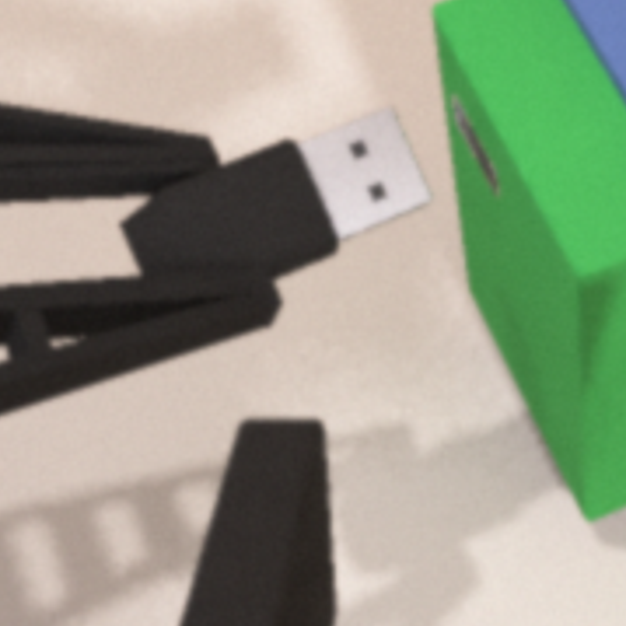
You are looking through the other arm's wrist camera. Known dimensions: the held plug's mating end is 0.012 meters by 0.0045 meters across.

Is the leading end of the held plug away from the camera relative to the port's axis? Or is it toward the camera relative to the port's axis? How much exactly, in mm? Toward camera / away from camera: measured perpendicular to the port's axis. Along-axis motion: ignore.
Can't tell exactly from this view: somewhere between 13.0 mm toward and 3.0 mm toward. I'd look again from closer, or from another side.
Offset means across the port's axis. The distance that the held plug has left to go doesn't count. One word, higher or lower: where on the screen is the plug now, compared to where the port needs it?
higher
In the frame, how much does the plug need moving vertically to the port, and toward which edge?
1.6 mm, toward the bottom edge
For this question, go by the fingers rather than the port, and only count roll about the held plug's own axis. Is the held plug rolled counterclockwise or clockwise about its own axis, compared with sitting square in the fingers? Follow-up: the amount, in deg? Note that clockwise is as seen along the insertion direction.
Clockwise, 29°
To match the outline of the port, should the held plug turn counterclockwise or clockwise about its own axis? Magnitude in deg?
Counterclockwise, 28°
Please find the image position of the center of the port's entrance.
[475, 145]
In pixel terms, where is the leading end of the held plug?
[410, 155]
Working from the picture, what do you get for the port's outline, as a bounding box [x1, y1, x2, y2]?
[453, 95, 497, 196]
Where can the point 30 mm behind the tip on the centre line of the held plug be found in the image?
[168, 255]
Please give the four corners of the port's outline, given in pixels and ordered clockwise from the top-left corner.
[453, 95], [495, 171], [497, 196], [457, 120]
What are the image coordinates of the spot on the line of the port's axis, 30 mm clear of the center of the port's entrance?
[242, 235]
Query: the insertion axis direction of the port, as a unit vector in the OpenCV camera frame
[0.91, -0.36, 0.18]
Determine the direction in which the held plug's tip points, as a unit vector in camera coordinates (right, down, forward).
[0.90, -0.39, 0.22]
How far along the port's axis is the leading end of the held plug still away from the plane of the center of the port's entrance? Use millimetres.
9.0 mm
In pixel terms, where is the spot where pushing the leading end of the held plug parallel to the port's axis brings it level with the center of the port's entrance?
[481, 128]
